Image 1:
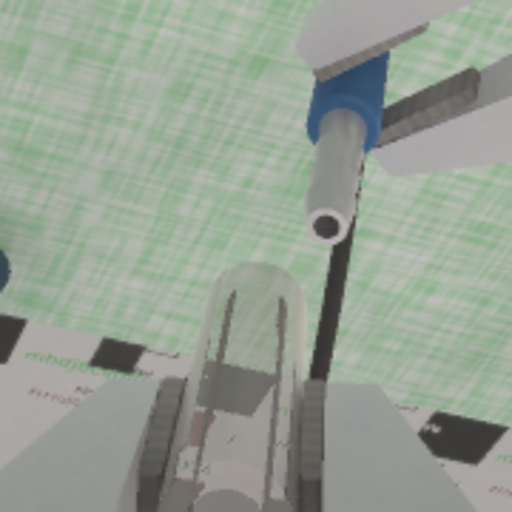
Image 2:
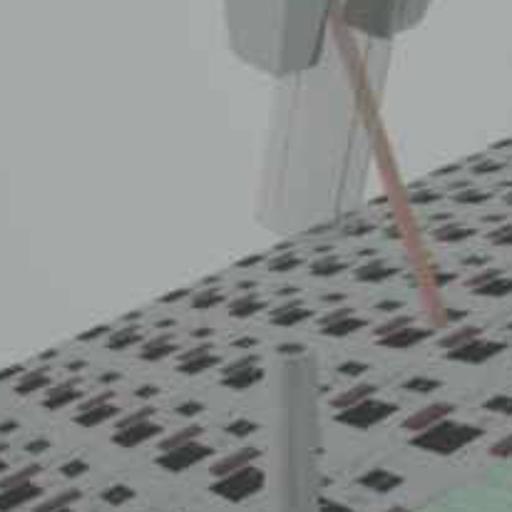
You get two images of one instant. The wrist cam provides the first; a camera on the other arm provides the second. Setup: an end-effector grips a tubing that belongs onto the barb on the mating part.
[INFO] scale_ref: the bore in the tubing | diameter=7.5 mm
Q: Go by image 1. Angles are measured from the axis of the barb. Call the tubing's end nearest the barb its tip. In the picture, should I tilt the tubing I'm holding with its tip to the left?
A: No

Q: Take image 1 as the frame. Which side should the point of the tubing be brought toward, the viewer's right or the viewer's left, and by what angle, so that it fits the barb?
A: The viewer's right, 2.3°

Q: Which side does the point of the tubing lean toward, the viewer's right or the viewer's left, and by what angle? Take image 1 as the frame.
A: The viewer's left, 2.3°

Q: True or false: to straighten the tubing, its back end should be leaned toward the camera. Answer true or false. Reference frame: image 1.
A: false

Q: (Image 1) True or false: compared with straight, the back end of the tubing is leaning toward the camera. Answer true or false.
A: true

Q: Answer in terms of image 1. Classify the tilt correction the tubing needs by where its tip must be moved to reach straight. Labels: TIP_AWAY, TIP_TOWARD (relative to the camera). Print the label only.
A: TIP_TOWARD

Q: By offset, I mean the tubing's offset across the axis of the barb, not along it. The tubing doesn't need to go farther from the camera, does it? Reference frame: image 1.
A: No, it doesn't.

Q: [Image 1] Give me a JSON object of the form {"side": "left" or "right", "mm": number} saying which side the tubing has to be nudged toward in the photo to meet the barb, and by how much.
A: {"side": "right", "mm": 6.6}
